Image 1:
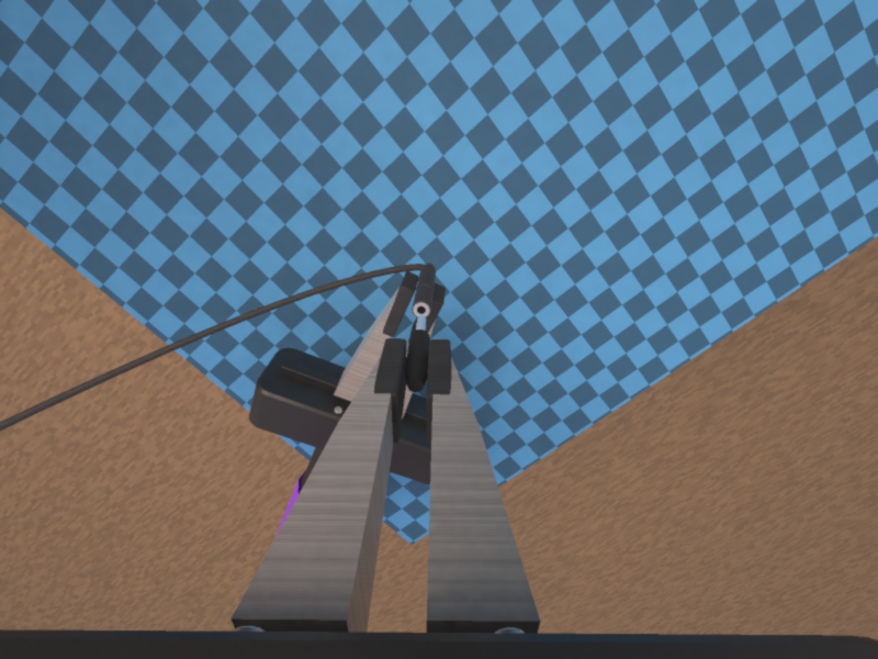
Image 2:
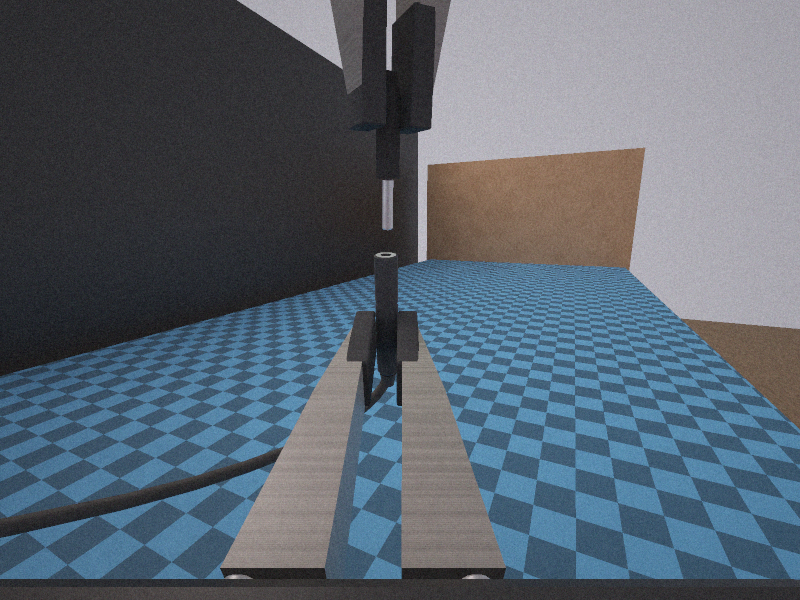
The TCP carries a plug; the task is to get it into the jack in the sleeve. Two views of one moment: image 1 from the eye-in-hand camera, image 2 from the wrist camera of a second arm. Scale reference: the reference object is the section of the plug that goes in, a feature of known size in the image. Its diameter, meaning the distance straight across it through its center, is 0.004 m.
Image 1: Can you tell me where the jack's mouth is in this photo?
(421, 310)
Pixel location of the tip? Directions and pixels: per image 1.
(421, 318)
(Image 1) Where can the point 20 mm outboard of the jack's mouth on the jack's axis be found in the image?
(417, 331)
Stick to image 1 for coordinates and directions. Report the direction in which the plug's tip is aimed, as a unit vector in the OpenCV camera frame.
[-0.01, -0.46, 0.89]
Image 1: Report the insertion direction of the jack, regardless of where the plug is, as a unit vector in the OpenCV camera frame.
[0.03, -0.49, 0.87]
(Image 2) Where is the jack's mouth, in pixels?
(385, 254)
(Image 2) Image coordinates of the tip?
(387, 229)
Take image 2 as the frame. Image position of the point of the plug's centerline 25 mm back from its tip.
(387, 157)
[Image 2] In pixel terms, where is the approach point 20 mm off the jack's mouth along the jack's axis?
(384, 200)
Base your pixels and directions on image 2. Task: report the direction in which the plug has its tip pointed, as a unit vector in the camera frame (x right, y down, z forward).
[-0.02, 0.95, 0.33]
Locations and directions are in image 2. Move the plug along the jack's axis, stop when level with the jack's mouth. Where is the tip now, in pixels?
(387, 254)
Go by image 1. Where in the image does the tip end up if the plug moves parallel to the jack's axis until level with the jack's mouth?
(423, 309)
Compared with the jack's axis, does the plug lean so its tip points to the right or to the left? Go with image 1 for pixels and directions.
left
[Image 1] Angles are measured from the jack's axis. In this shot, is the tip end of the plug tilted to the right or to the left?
It's tilted to the left.
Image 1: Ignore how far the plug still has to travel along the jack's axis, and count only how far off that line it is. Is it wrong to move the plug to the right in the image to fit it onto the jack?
Yes
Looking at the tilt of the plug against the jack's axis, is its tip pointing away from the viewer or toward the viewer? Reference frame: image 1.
away
